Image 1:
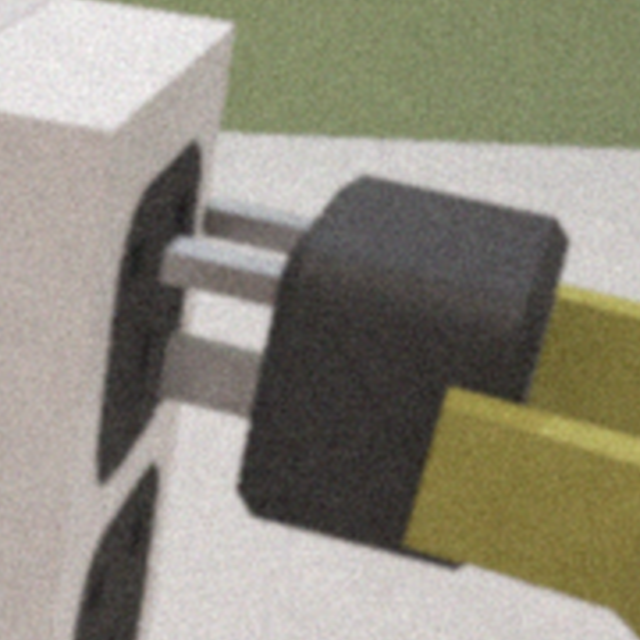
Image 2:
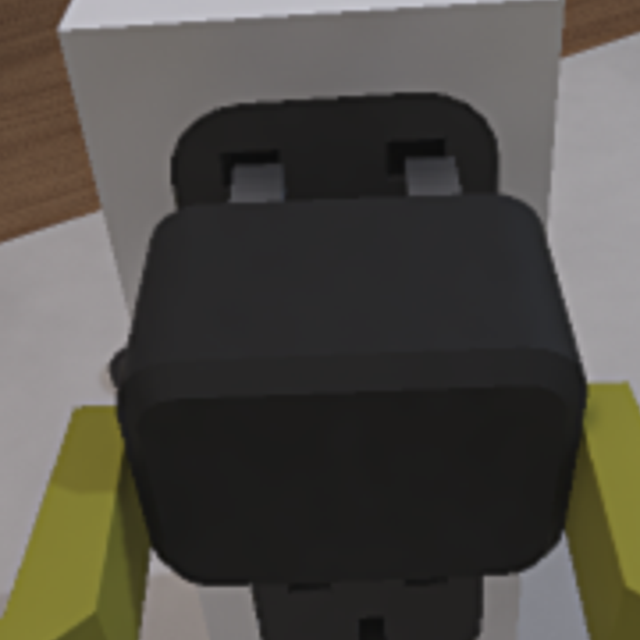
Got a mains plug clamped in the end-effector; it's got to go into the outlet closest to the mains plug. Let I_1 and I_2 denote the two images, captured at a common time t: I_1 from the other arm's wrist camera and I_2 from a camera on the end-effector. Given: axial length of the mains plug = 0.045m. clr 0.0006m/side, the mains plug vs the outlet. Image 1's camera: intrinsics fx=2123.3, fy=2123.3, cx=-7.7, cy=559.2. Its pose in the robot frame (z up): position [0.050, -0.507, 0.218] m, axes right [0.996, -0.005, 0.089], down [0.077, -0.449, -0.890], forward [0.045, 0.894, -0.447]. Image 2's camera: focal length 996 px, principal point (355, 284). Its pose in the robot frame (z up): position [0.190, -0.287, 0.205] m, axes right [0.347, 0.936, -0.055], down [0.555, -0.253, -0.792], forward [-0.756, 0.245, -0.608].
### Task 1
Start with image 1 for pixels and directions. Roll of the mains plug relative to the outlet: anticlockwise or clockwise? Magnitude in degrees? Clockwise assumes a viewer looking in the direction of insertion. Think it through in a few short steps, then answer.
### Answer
Across its tip, its midline runs from (157, 391) to (189, 220)
Matched to the outlet, that would run from (157, 391) to (188, 220)
So it's rolled about 1° clockwise
=> clockwise, 1°
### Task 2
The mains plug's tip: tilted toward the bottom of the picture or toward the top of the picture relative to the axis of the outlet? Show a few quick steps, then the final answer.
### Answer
Tip at (173, 307)
30 mm back along its center line: (407, 364)
If it were straight, that would be at (409, 353)
The difference has a component of 11.2 px toward the bottom of the picture
At about 8.22 px/mm, that's 11.2 / 8.22 = 1.4 mm
Its rear end leans asin(1.4 / 30) = 3° that way, so its tip points toward the top of the picture
=> up
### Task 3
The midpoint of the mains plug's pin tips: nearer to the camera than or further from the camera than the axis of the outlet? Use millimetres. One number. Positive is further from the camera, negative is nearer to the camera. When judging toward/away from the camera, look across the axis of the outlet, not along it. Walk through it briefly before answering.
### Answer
Image 1: tip at (173, 307), outlet at (151, 310)
Image 2: tip at (347, 230), outlet at (339, 224)
Let g be the gap along the axis, d the offset away from image 1's camera, and s the offset downward in image 1
s ≈ -0.9 mm
In image 1 it looks 2.6 mm out along the axis: 0.98 g + 0.19 d = 2.6
In image 2 it looks 1.0 mm across the axis (right is positive): 0.95 d - 0.3 s = 1.0
Solving: g = 2.5 mm, d = 0.8 mm
=> 0.8
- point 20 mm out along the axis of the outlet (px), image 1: (307, 340)
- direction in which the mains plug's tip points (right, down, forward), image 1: [-0.94, -0.26, 0.23]
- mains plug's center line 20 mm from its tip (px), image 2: (350, 329)
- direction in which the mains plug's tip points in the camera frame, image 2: [-0.03, -0.64, 0.77]
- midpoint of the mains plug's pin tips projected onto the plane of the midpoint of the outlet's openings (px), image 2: (346, 220)
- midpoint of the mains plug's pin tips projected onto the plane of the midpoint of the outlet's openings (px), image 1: (153, 303)
